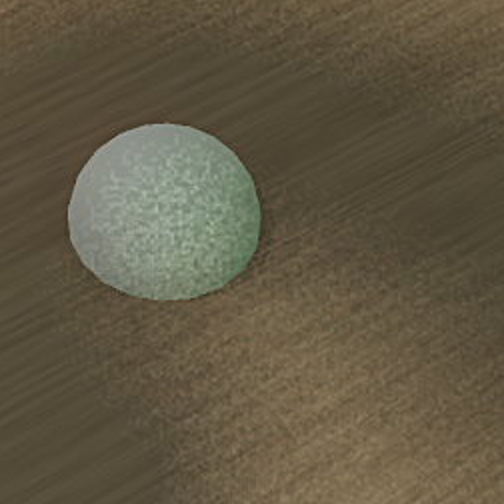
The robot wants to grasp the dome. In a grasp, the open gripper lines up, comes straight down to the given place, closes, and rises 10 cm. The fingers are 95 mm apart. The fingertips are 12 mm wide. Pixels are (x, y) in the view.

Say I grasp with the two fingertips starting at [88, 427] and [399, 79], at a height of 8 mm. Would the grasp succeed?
No.
